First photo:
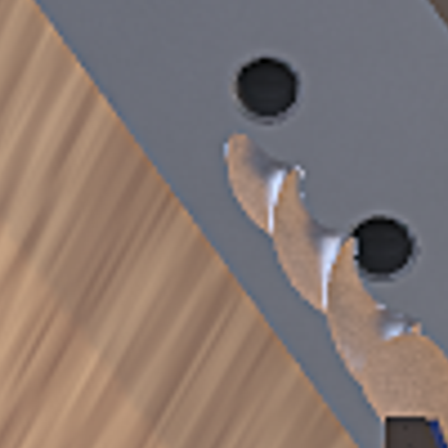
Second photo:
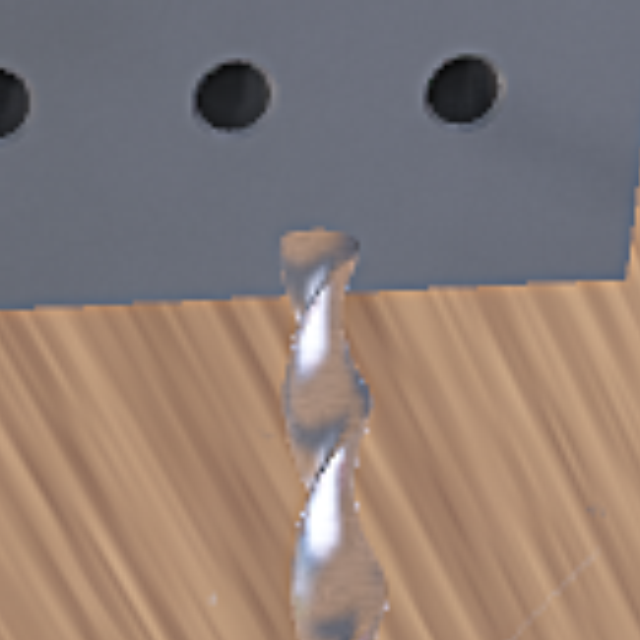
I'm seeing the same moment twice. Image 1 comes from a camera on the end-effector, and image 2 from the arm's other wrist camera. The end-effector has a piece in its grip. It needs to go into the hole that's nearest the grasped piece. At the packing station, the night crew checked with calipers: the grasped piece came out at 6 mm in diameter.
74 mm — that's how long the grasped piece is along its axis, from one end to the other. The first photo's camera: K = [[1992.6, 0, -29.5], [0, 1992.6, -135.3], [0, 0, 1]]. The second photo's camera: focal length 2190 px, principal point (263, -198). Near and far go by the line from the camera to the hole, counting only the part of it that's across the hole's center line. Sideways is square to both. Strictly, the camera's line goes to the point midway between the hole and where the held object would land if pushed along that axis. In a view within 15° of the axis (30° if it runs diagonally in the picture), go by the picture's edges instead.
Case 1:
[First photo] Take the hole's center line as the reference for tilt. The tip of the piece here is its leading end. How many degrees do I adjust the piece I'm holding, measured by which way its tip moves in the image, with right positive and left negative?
18°
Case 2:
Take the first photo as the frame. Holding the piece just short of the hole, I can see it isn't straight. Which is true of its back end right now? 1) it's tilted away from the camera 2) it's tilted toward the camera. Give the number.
2
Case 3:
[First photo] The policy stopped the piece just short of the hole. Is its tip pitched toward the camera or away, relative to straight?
Its tip is pitched away from the camera.
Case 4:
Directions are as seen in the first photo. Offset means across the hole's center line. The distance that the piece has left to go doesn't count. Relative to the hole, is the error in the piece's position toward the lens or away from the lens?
Toward the lens
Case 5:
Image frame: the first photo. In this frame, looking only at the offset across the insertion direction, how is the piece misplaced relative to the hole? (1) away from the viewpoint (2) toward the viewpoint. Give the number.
2
